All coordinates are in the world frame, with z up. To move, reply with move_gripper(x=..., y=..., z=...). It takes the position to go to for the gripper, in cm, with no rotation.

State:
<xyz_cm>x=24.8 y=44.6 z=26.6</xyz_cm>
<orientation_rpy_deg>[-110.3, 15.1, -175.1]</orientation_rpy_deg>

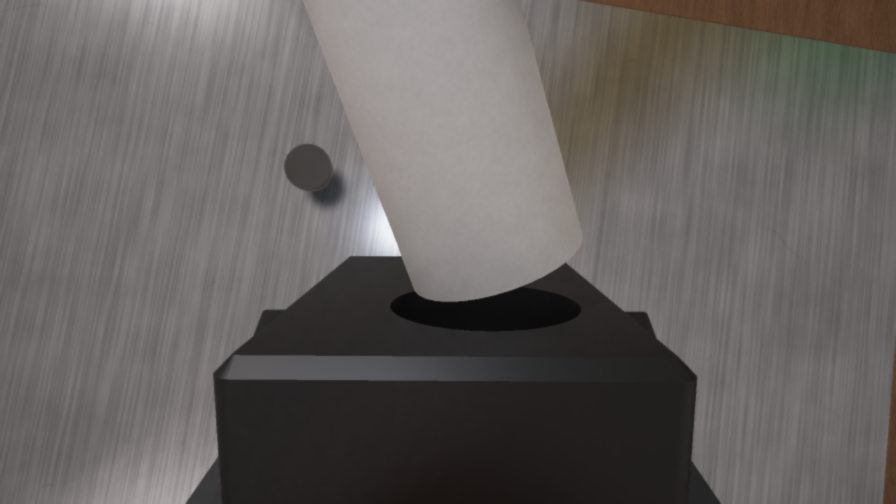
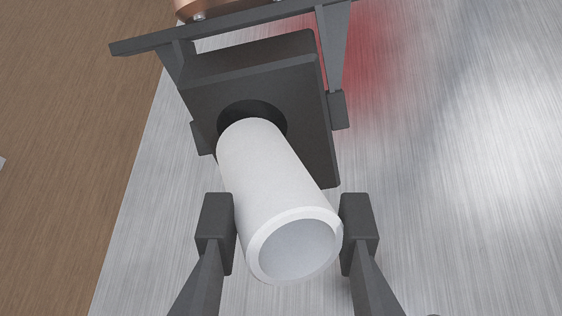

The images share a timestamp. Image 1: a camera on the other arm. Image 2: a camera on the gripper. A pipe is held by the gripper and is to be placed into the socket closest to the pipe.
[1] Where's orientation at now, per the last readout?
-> [-110.3, 15.1, -175.1]
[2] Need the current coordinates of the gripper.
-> x=24.8 y=44.6 z=26.6
